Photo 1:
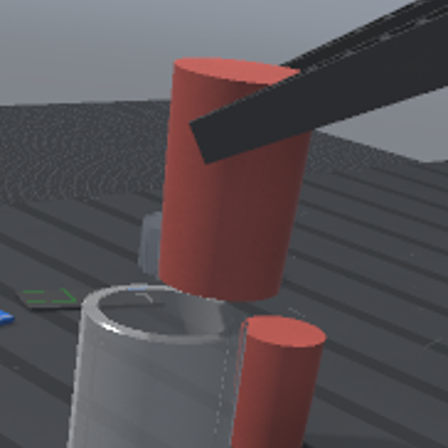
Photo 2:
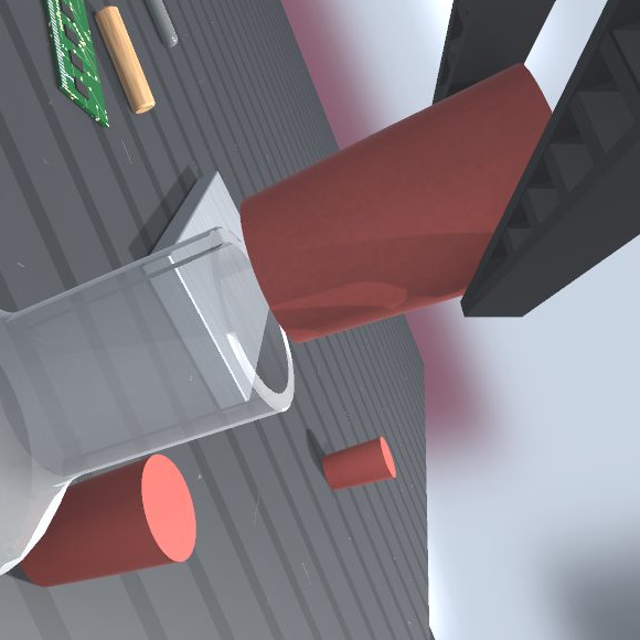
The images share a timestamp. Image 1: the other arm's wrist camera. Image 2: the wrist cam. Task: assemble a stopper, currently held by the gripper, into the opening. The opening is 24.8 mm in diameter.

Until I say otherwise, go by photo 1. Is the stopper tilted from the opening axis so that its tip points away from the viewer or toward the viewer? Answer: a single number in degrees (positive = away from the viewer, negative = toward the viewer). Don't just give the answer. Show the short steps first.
If it were straight, the stopper would be seen about 73° from end-on
It's seen about 73° from end-on
Its rear end leans 73 - 73 = 0°
Answer: 0
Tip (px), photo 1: [219, 280]
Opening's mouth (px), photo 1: [165, 311]
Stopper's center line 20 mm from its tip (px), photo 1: [234, 172]
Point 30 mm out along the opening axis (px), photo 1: [185, 149]
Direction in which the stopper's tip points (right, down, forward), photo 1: [-0.12, 0.94, 0.31]
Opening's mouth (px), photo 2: [255, 316]
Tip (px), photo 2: [274, 270]
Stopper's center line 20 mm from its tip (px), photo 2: [412, 215]
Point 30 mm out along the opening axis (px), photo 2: [450, 244]
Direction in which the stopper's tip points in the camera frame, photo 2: [-0.87, 0.33, 0.36]
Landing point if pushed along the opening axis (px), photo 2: [230, 287]
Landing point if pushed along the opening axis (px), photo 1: [214, 317]
